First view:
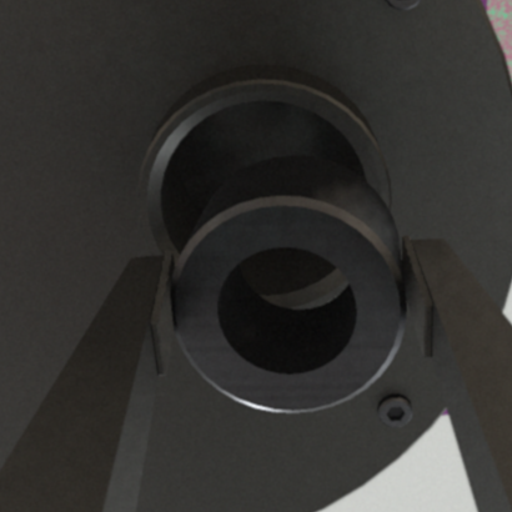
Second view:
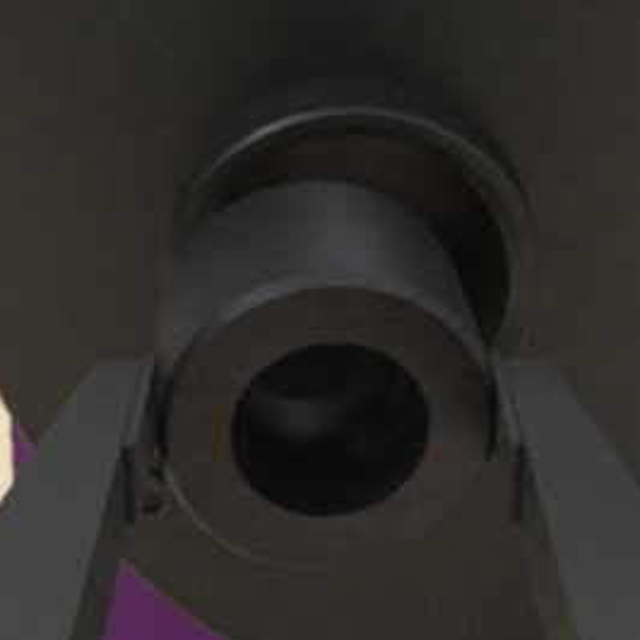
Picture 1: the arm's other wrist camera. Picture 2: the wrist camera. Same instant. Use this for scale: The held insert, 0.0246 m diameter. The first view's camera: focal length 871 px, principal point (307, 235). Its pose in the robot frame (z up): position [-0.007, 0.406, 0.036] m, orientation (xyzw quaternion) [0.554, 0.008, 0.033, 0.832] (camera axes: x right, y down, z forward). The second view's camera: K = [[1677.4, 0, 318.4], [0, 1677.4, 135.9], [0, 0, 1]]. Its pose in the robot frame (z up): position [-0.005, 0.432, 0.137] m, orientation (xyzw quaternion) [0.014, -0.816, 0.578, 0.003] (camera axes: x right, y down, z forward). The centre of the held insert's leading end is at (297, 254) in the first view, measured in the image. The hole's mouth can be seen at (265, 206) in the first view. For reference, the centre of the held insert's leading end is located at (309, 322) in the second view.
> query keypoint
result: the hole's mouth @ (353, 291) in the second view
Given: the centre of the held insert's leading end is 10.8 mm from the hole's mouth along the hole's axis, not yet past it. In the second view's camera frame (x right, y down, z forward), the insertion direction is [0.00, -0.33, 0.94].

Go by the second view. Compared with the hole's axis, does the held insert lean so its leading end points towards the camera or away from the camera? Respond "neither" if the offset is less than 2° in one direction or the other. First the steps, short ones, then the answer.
If it were straight, the held insert would be seen about 26° from end-on
It's seen about 29° from end-on
Its rear end leans 29 - 26 = 3° away from the camera, so its leading end points towards the camera
Answer: towards
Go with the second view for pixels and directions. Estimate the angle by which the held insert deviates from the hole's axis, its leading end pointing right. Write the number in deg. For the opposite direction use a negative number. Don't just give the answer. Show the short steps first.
Leading end at (309, 322)
10 mm back along its center line: (321, 387)
If it were straight, that would be at (308, 381)
The difference has a component of 13.5 px right
At about 13.46 px/mm, that's 13.5 / 13.46 = 1.0 mm
Its rear end leans asin(1.0 / 10) = 6° that way, so its leading end points left
Answer: -6
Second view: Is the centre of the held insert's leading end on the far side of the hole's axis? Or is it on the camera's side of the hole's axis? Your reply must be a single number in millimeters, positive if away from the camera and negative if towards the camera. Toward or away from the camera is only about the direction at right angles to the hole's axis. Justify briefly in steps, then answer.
The second view: leading end at (309, 322), hole at (353, 291)
The first view: leading end at (297, 254), hole at (265, 206)
Let g be the gap along the axis, d the offset away from the second view's camera, and s the offset to the right in the second view
s ≈ -3.7 mm
In the second view it looks 2.3 mm out along the axis: 0.42 g + 0.91 d + 0.03 s = 2.3
In the first view it looks 5.7 mm out along the axis: 0.36 g - 0.93 d + 0.07 s = 5.7
Solving: g = 10.7 mm, d = -2.3 mm
Answer: -2.3
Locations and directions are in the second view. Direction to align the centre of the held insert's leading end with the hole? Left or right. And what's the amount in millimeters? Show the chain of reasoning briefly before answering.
Leading end at (309, 322), hole at (353, 291)
Gap along the axis ≈ 10.8 mm
Pushed straight in, it lands at (310, 267)
Its miss has a component of 42.6 px left
Scale that way ≈ 11.61 px/mm
Offset = 42.6 / 11.61 = 3.7 mm
Answer: 3.7 mm right
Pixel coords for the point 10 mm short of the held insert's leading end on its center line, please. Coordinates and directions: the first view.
(291, 288)
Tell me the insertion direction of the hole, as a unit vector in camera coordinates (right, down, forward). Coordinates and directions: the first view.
[-0.05, -0.39, 0.92]
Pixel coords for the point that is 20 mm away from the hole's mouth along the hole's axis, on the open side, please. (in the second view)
(357, 403)
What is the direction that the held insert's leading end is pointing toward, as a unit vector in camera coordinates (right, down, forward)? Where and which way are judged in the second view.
[-0.10, -0.37, 0.92]
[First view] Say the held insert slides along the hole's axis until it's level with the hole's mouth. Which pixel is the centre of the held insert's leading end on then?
(294, 221)
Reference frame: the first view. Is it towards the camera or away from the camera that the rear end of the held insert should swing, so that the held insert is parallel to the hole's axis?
away
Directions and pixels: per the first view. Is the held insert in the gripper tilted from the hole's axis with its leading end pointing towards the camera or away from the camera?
away
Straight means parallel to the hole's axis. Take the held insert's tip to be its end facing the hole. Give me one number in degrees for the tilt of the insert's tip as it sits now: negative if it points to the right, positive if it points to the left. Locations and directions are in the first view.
-6°
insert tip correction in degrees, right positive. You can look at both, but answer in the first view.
-6
